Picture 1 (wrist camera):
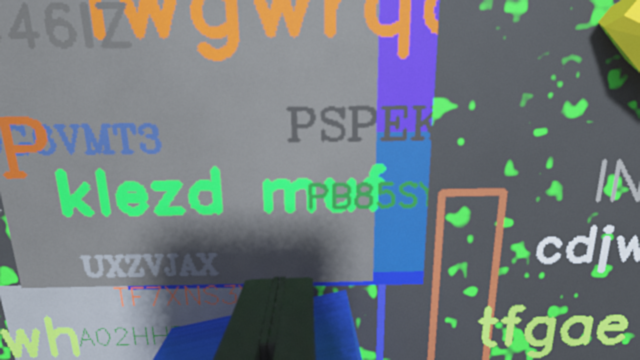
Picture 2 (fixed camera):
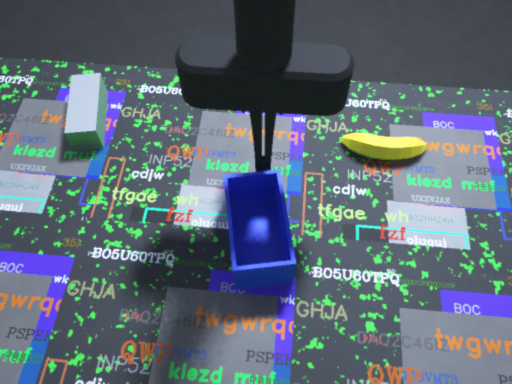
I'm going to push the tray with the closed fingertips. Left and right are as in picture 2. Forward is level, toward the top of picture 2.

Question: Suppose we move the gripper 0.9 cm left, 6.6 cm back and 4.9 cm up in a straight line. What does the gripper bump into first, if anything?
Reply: The tray
